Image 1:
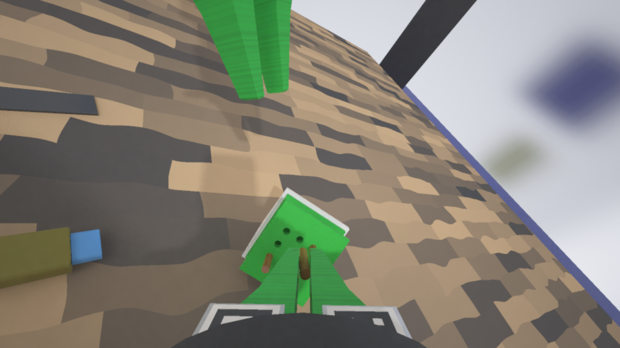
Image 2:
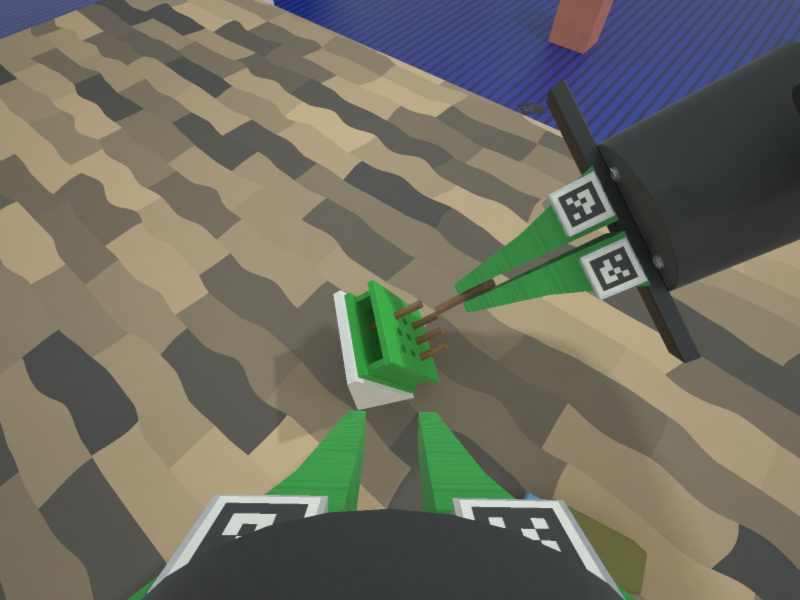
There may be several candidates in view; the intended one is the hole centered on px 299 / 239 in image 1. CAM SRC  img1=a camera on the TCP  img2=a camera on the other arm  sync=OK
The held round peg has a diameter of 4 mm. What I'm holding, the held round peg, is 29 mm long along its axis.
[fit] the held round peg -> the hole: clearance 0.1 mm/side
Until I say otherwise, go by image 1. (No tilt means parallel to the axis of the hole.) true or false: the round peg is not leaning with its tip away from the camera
false

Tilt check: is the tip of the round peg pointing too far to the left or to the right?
left

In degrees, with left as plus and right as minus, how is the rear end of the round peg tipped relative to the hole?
-2°

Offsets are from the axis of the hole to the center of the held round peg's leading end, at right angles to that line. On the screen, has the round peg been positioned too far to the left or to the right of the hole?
It has been positioned too far to the right.

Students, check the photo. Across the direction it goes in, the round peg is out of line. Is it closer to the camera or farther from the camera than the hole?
Closer

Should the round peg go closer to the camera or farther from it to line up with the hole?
Farther

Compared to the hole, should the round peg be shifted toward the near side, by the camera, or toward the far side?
Toward the far side, 3.0 mm.
